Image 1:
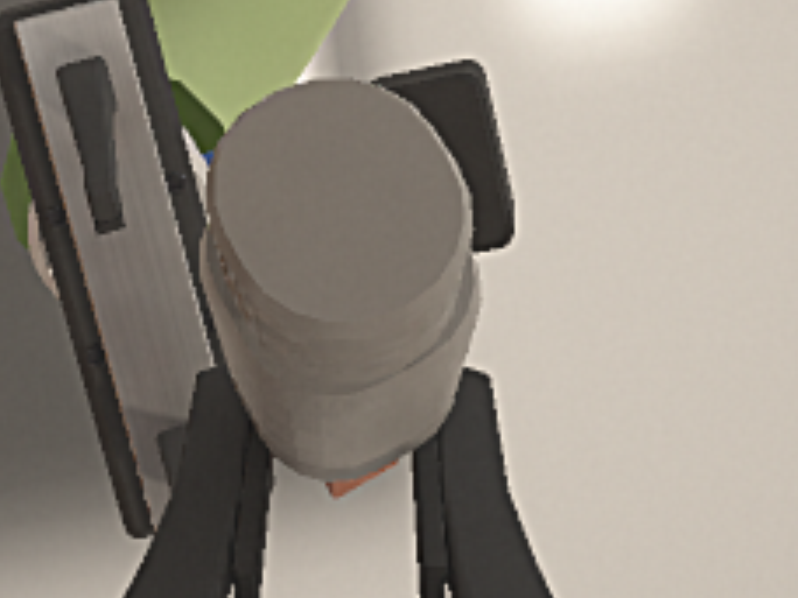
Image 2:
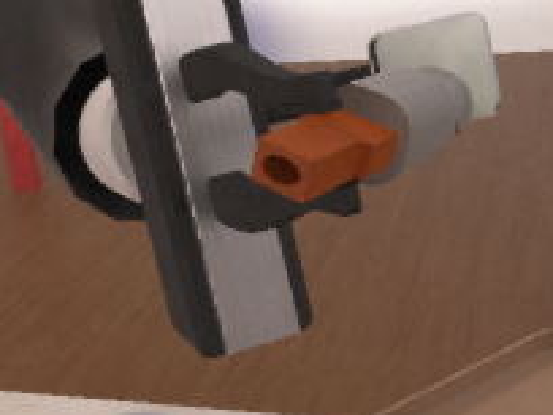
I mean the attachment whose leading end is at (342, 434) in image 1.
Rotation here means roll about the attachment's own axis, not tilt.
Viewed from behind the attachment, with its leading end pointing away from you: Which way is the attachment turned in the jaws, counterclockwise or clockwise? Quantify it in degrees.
30 degrees counterclockwise

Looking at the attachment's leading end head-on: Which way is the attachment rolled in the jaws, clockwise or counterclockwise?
Clockwise

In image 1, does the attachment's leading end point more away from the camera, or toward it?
Away
